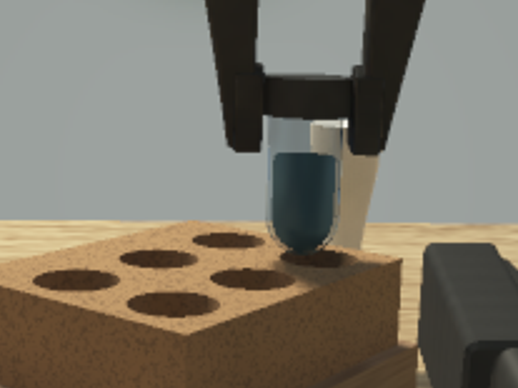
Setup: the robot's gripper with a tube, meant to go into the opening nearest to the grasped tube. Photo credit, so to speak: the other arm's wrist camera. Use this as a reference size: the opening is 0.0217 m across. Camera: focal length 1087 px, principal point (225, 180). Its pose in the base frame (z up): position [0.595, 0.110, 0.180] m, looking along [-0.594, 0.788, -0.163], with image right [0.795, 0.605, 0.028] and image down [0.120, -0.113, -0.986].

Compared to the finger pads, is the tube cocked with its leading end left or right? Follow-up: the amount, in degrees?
0°
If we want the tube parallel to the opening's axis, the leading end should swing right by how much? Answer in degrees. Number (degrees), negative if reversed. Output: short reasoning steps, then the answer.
Leading end at (300, 253)
30 mm back along its center line: (305, 144)
If it were straight, that would be at (305, 144)
The difference has a component of 0.0 px left
At about 3.74 px/mm, that's 0.0 / 3.74 = 0.0 mm
Its tail end leans asin(0.0 / 30) = 0° that way
Answer: 0
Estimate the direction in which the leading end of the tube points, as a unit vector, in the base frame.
[0.00, 0.00, -1.00]
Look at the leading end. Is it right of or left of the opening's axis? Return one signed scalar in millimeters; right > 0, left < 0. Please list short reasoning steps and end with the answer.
Leading end at (300, 253), opening at (318, 258)
Gap along the axis ≈ 1.3 mm
Pushed straight in, it lands at (300, 258)
Its miss has a component of 18.1 px left
Scale that way ≈ 3.67 px/mm
Offset = 18.1 / 3.67 = 4.9 mm
Answer: -4.9
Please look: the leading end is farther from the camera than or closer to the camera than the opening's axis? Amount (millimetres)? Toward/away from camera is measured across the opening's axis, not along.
Unclear from this view: somewhere between 9.0 mm closer and 3.0 mm farther. A closer look or another angle would help.
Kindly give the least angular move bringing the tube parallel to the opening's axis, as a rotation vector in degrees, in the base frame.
[0, 0, 0]
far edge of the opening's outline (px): (318, 249)
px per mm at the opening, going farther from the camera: 0.8
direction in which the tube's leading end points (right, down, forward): [-0.03, 0.99, 0.16]
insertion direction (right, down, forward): [-0.03, 0.99, 0.16]
